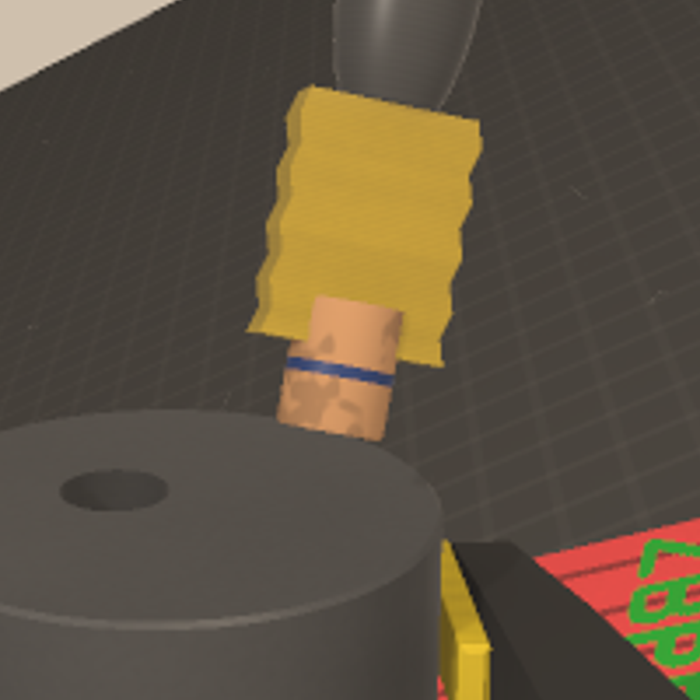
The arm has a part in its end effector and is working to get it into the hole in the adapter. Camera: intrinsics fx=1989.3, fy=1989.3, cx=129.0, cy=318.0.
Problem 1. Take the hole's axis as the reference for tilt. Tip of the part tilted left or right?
Left
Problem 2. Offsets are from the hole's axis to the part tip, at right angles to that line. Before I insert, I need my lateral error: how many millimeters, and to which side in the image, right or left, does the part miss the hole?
14.6 mm, right
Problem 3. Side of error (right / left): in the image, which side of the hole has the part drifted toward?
Right
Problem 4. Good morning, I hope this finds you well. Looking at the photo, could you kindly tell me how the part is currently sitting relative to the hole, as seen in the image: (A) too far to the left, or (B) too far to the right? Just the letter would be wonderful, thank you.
B
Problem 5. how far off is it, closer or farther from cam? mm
closer, 10.3 mm
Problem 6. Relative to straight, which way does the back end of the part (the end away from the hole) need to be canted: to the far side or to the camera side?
Camera side
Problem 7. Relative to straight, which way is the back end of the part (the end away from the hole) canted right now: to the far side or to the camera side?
Far side
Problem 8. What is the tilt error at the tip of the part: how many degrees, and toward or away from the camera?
19° toward the camera
